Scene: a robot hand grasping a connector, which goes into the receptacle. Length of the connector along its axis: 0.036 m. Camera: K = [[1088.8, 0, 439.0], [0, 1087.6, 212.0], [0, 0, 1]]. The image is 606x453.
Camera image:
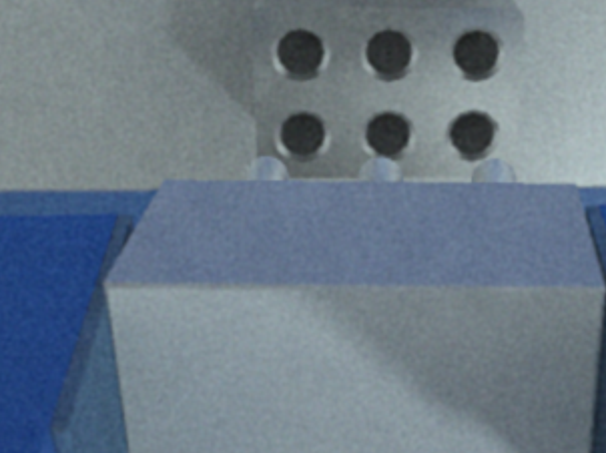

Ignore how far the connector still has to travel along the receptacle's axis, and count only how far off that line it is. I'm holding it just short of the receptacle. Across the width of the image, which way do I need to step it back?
To the right.
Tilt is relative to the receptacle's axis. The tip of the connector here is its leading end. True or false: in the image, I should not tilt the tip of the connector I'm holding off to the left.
False
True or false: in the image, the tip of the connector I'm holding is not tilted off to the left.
True
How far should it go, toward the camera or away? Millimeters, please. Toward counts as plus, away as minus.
+1.7 mm
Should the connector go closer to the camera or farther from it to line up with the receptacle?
Closer
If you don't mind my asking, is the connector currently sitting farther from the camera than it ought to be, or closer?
farther
